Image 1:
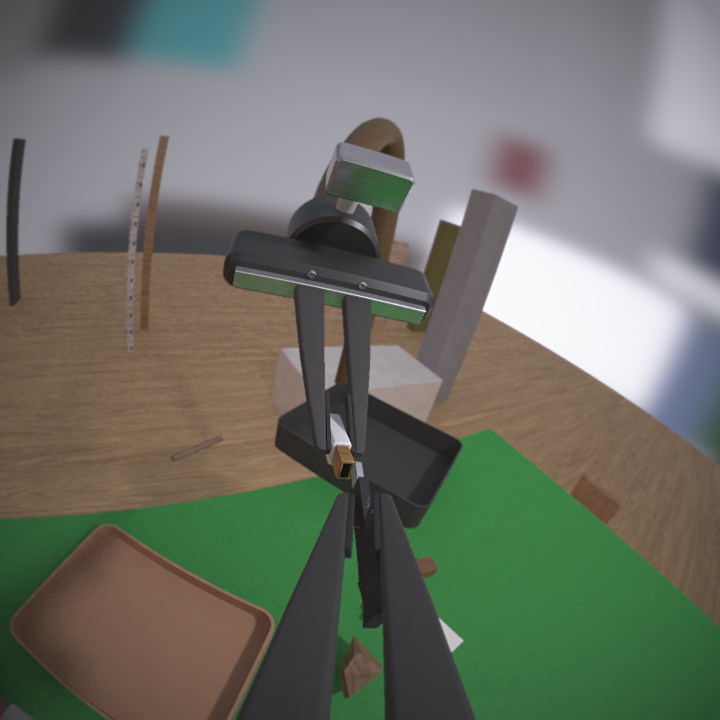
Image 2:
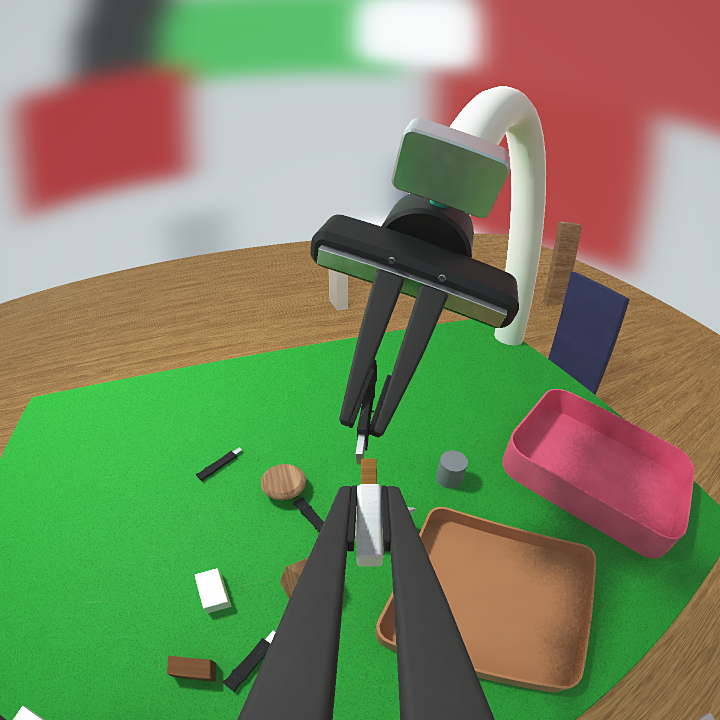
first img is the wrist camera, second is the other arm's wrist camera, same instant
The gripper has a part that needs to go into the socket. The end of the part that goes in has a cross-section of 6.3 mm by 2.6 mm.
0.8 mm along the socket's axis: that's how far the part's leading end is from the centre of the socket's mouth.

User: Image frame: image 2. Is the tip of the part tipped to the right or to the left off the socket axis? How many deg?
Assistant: 6° left
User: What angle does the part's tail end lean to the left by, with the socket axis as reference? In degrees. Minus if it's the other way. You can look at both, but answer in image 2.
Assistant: -6
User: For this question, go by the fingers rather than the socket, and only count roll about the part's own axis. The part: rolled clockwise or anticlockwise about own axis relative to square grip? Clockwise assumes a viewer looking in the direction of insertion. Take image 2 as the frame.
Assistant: clockwise
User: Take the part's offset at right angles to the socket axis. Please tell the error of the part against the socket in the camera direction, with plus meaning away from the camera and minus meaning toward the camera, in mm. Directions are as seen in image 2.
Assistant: -2.8 mm
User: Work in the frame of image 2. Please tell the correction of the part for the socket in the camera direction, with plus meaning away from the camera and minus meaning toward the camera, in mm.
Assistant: +2.8 mm
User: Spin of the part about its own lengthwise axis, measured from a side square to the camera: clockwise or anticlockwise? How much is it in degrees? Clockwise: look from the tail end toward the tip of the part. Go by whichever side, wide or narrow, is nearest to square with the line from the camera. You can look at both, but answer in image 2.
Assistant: Can't tell exactly from this view: somewhere between 20° clockwise and 8° anticlockwise. I'd look again from closer, or from another side.
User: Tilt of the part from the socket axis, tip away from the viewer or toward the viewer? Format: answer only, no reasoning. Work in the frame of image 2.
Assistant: toward
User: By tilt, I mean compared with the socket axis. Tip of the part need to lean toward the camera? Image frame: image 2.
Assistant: No
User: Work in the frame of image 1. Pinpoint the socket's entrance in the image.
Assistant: (345, 470)
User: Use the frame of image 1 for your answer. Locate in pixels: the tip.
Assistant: (356, 466)
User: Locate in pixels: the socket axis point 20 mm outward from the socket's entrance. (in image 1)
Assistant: (356, 501)
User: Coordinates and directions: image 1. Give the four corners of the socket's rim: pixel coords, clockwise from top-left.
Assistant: (343, 463), (351, 463), (347, 477), (339, 477)
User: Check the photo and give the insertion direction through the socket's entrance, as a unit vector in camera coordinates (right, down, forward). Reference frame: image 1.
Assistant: [-0.24, -0.32, 0.92]
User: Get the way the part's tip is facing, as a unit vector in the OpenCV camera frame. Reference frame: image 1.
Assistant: [-0.10, -0.47, 0.87]
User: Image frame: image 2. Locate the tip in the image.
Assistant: (359, 459)
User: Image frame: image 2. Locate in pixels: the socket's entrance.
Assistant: (368, 464)
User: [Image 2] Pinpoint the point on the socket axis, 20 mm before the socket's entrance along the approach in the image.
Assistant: (368, 426)
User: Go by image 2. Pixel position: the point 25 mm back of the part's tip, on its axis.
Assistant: (365, 419)
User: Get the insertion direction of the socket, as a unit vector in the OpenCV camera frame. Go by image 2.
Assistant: [0.00, 0.65, -0.76]
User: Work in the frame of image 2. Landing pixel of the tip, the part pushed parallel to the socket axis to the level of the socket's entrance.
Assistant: (359, 460)
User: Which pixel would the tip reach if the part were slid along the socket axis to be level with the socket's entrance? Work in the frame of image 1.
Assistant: (355, 465)
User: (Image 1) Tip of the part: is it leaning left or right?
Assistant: Right.
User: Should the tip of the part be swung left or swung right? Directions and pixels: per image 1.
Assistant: It should be swung left.
